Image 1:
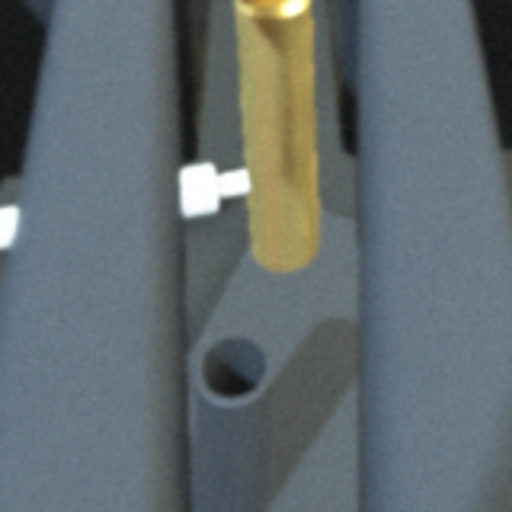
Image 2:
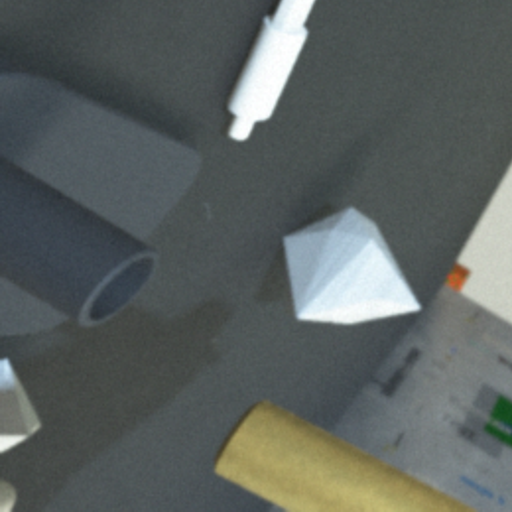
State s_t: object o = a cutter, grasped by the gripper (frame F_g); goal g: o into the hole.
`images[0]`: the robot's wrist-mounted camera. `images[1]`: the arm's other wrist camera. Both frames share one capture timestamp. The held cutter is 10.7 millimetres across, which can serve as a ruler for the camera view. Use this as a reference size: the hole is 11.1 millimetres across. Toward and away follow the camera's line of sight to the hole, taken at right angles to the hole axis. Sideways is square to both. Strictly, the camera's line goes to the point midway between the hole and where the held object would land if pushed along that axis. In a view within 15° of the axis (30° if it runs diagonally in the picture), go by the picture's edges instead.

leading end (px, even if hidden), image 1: [285, 249]
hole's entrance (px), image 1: [233, 366]
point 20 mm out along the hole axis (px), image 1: [231, 280]
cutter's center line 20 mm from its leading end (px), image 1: [280, 149]
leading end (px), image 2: [236, 431]
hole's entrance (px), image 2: [123, 288]
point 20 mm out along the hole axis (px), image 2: [226, 350]
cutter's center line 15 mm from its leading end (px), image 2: [319, 475]
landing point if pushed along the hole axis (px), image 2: [85, 339]
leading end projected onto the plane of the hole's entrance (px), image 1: [285, 375]

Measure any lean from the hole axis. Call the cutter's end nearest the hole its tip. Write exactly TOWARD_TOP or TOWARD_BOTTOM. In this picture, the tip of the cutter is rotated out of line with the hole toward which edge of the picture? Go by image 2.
TOWARD_BOTTOM

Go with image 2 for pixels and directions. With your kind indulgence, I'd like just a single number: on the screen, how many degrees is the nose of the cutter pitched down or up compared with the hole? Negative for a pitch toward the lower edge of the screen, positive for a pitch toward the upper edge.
-3°

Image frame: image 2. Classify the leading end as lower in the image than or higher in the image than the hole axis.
lower

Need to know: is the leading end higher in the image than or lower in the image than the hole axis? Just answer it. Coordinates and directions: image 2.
lower
